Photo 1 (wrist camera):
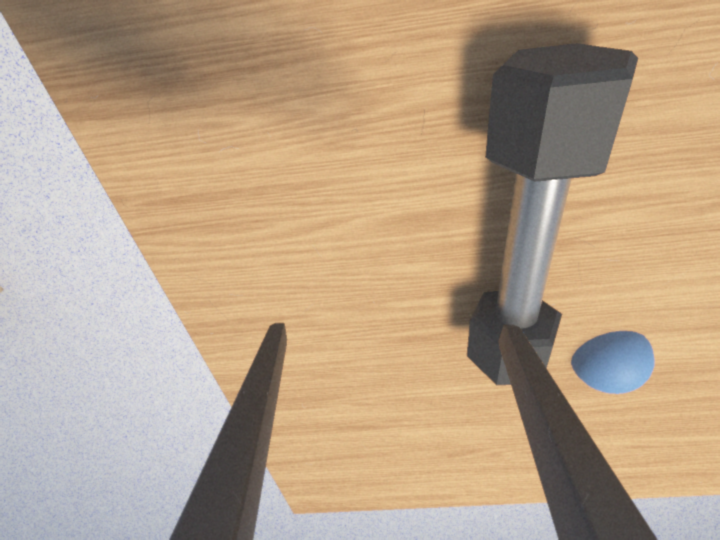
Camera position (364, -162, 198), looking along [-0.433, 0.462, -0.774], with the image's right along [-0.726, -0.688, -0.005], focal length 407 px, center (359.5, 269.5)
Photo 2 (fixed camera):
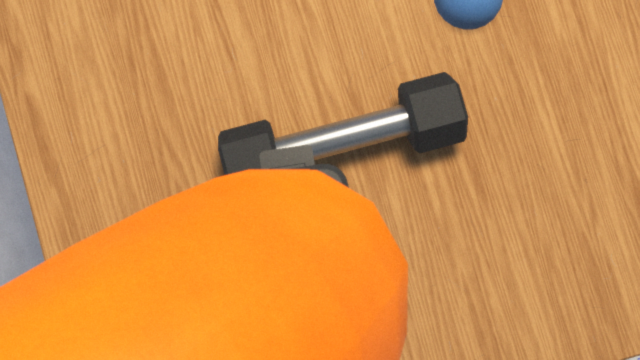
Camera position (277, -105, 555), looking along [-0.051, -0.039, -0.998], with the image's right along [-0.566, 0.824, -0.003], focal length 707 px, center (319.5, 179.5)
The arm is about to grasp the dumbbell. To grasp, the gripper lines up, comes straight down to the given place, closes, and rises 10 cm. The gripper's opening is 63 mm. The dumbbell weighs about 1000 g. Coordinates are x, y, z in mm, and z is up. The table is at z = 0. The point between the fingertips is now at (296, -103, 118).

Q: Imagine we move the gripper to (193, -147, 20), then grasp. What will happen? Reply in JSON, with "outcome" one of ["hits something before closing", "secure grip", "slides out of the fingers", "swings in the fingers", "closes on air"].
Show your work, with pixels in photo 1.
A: Open fingertips: (514, 245) and (631, 246)
Their height above the table: 20 mm
Way in: a finger hits the dumbbell at (523, 256).
Answer: {"outcome": "hits something before closing"}
